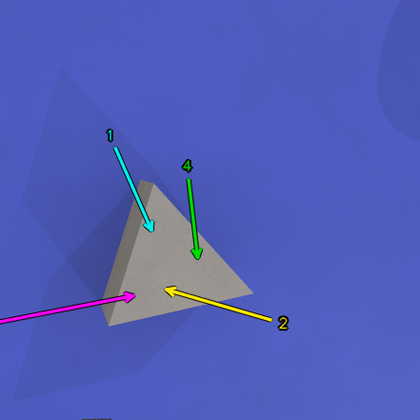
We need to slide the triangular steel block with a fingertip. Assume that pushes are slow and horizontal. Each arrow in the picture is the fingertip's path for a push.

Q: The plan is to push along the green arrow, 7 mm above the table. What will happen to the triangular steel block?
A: It slides, and turns clockwise by about 20° (seen from above).
